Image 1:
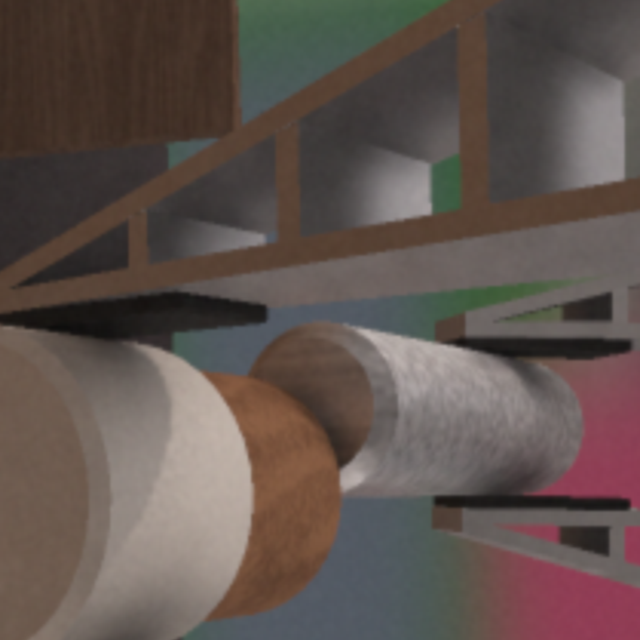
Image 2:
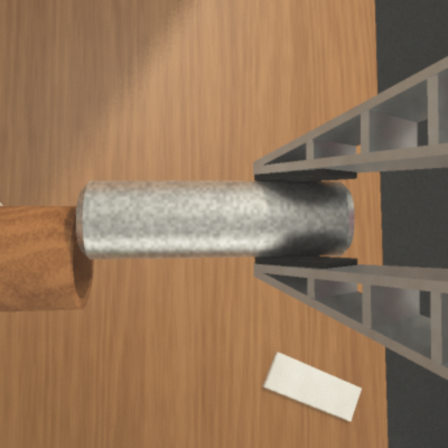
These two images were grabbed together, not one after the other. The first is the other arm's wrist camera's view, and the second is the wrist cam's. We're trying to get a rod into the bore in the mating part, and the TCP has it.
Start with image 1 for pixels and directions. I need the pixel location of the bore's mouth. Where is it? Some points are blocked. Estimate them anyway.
(232, 495)

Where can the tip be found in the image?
(308, 408)

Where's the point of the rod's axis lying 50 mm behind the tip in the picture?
(513, 427)

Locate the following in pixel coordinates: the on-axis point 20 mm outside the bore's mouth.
(334, 494)

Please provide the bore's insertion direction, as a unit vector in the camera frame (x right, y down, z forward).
[-0.60, -0.01, -0.80]

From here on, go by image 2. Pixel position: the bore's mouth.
(83, 257)

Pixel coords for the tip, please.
(83, 219)

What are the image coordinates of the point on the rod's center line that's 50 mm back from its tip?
(335, 218)

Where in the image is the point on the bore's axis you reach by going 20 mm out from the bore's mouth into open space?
(182, 255)

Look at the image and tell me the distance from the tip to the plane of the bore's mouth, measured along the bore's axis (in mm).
2 mm

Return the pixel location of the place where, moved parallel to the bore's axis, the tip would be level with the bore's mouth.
(75, 220)

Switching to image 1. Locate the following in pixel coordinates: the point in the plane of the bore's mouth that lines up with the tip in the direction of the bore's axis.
(299, 407)

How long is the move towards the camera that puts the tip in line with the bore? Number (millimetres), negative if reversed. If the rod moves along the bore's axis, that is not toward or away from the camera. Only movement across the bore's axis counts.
-6

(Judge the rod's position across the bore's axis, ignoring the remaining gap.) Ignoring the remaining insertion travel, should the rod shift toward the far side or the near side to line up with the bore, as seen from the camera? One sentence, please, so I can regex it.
It should shift toward the far side.

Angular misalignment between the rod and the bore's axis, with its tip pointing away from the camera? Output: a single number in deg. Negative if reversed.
0

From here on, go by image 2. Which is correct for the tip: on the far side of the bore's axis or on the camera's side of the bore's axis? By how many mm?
camera's side, 7 mm

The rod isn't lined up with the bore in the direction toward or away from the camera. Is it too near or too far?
Too near
